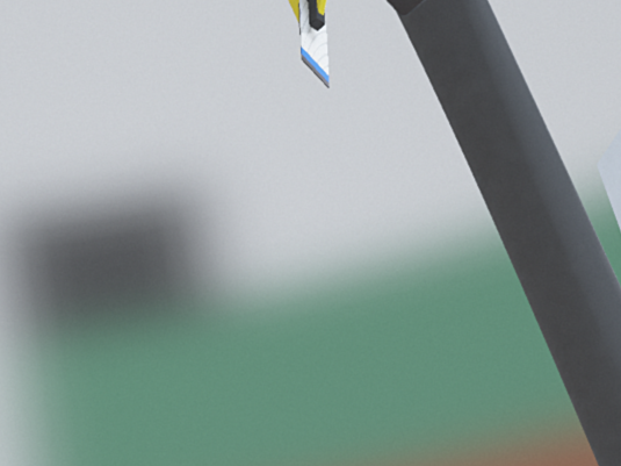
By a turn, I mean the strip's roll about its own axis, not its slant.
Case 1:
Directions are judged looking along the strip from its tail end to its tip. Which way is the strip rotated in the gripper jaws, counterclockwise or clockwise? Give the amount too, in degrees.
13° counterclockwise
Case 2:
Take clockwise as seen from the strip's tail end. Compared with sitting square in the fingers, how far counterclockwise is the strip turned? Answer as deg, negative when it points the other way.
+13
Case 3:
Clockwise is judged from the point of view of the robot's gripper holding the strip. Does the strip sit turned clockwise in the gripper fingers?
no
